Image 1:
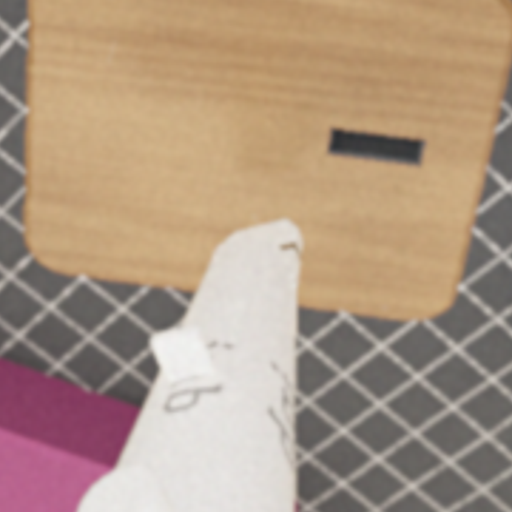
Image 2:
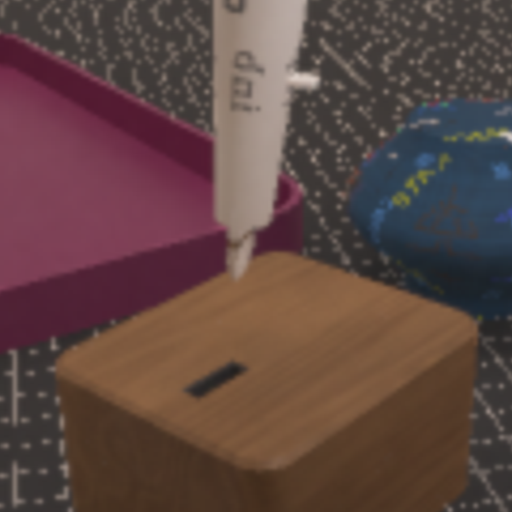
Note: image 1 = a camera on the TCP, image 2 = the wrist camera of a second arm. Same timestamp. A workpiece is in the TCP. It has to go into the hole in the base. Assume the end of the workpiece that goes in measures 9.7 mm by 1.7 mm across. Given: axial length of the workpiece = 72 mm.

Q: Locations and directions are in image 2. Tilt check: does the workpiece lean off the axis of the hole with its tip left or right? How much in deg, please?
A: Left, 5.2°
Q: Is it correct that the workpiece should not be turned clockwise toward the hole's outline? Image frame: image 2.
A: No
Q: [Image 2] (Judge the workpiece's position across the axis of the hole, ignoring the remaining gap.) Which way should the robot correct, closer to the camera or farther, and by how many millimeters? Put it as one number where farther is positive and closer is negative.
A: -13.5 mm
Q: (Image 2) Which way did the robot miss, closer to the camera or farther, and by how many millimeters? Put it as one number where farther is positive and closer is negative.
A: +13.5 mm
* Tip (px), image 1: [262, 230]
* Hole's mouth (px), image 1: [376, 147]
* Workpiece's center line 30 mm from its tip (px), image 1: [223, 406]
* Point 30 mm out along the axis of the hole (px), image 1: [390, 302]
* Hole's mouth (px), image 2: [216, 379]
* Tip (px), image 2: [239, 272]
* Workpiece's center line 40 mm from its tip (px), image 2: [257, 30]
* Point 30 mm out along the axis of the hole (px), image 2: [208, 200]
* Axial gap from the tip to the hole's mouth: 11.8 mm
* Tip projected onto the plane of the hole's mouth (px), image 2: [241, 336]
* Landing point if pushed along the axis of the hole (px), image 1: [268, 176]
